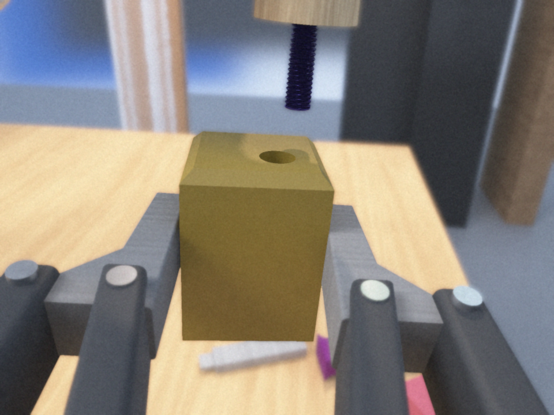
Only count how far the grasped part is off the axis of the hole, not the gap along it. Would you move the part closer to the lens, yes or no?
Yes

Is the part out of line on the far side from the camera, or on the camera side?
On the far side from the camera, 10 mm.

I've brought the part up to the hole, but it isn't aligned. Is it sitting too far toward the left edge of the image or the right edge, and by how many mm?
The right edge, 3 mm

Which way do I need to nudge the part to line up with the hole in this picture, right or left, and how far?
Left, 3 mm

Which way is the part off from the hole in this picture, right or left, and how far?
Right, 3 mm
